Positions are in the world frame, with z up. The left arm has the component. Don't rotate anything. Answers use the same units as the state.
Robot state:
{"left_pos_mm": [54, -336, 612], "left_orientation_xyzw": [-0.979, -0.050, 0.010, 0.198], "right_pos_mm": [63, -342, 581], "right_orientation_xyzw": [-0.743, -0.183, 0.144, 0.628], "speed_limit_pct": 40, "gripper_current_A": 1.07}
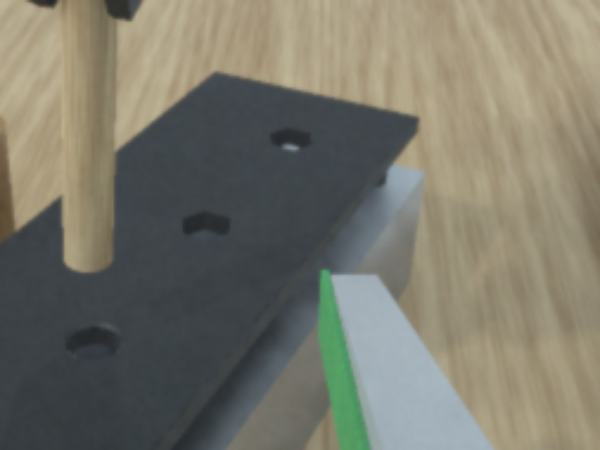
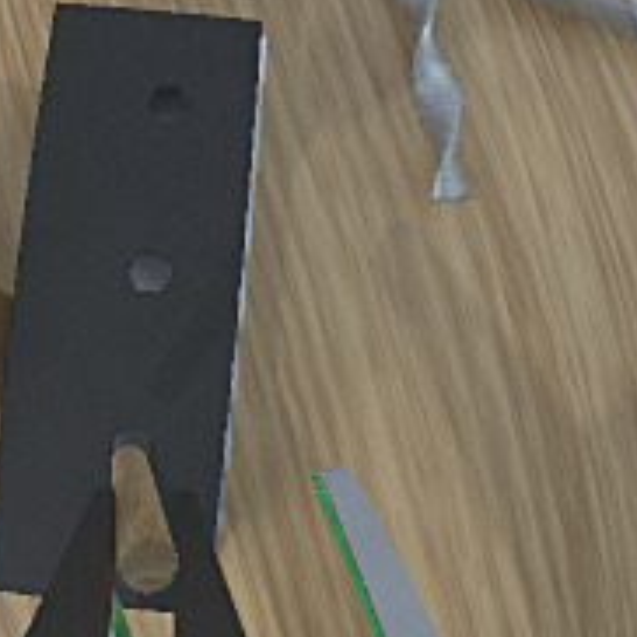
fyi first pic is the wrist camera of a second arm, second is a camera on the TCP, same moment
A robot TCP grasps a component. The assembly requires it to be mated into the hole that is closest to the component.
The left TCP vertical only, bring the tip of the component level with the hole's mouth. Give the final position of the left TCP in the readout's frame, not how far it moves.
[54, -336, 599]
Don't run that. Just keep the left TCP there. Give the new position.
[54, -336, 612]
